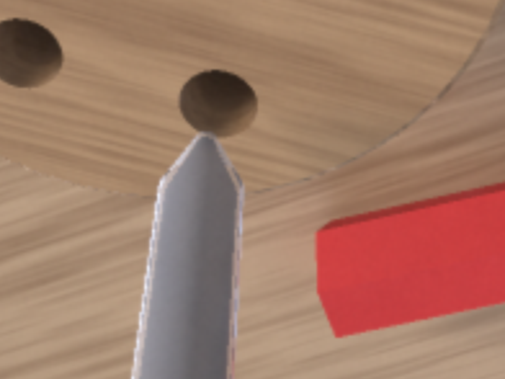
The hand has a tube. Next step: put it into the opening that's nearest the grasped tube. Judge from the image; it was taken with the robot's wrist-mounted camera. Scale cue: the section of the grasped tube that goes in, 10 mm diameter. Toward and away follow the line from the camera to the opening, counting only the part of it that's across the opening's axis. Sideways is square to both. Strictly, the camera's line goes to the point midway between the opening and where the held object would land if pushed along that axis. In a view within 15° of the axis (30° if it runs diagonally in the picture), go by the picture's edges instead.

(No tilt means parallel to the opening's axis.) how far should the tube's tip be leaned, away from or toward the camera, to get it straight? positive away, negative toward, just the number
+2°

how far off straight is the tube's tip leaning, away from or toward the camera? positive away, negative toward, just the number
-2°

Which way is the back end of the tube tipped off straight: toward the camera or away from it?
The back end is tipped away from the camera.

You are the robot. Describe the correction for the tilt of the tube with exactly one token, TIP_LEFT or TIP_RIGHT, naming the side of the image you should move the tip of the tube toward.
TIP_RIGHT

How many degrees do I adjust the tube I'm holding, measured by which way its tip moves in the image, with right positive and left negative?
11°
